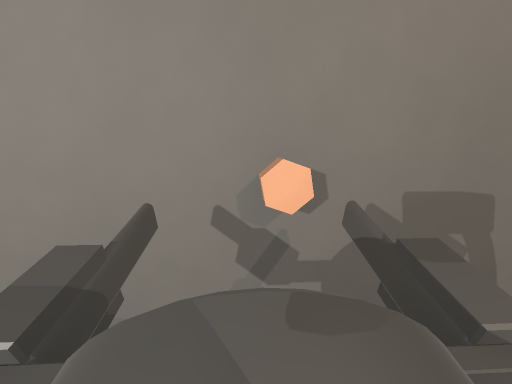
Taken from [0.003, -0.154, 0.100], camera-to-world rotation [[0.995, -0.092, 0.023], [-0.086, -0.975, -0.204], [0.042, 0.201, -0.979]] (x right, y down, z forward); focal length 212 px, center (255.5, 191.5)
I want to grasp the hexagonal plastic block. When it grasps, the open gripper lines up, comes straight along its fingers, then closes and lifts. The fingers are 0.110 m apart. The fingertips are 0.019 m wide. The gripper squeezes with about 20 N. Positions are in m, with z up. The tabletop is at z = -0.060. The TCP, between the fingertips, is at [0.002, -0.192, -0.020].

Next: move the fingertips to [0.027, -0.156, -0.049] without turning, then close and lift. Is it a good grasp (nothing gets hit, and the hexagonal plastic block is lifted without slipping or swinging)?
No.
